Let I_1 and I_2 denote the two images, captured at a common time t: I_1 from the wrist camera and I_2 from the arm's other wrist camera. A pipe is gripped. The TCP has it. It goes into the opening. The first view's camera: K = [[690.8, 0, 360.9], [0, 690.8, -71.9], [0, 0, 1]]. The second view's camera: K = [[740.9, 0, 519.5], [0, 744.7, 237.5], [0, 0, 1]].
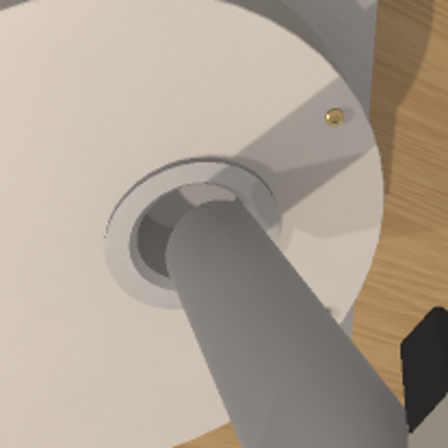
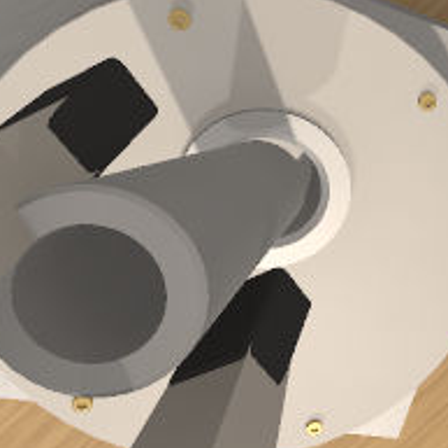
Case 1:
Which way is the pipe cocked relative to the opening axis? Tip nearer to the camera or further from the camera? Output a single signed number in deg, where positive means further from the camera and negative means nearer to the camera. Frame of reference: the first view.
14

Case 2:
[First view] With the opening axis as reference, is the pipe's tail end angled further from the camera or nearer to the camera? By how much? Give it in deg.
Nearer, 14°

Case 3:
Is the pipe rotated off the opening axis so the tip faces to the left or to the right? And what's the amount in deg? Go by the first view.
Left, 10°

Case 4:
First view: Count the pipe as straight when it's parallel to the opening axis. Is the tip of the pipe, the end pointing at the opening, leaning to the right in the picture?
No

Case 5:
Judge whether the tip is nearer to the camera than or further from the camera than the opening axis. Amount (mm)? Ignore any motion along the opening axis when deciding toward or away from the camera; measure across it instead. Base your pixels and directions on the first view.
Nearer, 3.3 mm

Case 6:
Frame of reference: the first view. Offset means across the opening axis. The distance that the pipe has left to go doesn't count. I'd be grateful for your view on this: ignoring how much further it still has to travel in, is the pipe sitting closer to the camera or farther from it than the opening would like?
closer
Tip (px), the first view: (213, 247)
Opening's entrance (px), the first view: (195, 237)
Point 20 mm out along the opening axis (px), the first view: (201, 297)
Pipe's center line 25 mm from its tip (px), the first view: (243, 297)
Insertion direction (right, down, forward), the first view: [-0.29, -0.26, 0.92]
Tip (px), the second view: (258, 186)
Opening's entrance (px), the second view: (267, 192)
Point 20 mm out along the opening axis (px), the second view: (273, 220)
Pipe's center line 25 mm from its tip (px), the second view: (239, 198)
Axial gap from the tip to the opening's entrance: 8.9 mm
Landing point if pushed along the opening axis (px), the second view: (256, 175)
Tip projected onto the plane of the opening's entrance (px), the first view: (210, 222)

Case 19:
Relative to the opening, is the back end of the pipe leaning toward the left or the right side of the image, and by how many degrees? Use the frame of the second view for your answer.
Toward the left side, 9 degrees

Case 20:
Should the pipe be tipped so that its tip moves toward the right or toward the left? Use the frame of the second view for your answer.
Its tip should move toward the left.
